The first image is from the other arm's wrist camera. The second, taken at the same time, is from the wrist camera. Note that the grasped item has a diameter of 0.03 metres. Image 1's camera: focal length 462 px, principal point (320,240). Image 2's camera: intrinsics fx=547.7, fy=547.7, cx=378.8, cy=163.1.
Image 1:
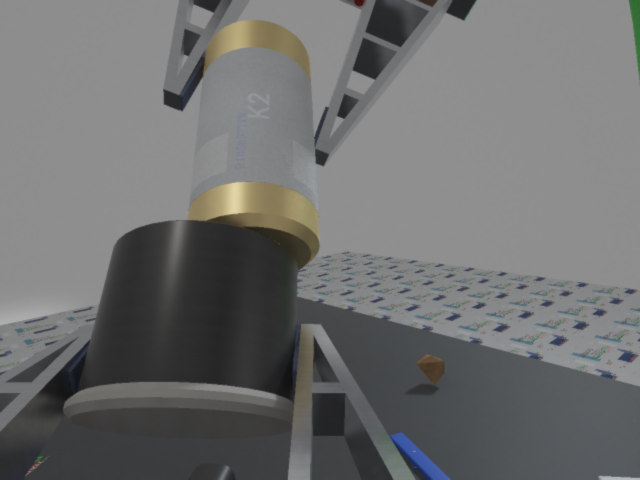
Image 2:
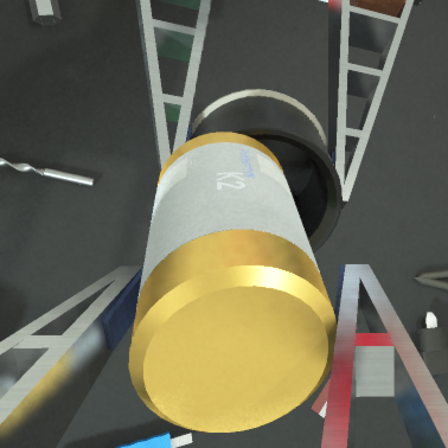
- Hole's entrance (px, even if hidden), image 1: (208,266)
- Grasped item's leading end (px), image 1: (253,256)
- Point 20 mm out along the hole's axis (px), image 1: (218,194)
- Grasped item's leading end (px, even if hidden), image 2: (223,187)
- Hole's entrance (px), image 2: (263,204)
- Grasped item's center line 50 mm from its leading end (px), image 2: (234,307)
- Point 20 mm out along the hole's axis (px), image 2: (268,242)
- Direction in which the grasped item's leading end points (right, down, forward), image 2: [-0.29, -0.36, 0.89]
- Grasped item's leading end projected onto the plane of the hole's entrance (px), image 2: (223,185)
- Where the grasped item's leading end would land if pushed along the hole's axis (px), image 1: (253,259)
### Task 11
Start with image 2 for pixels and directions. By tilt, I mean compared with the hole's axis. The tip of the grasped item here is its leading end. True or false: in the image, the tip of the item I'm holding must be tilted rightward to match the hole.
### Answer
True
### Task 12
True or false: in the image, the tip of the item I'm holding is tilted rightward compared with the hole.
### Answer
False
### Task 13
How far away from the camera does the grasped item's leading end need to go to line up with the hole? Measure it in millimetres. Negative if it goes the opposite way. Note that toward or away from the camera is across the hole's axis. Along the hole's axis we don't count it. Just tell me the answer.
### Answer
5.8
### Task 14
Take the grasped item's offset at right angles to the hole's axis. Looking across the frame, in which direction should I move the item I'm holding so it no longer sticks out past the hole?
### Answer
To the right.
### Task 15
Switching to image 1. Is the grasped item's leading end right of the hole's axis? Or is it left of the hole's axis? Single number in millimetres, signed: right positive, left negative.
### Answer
9.7
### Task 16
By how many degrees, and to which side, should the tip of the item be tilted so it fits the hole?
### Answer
2.8° to the left
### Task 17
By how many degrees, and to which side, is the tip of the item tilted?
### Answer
2.8° to the right
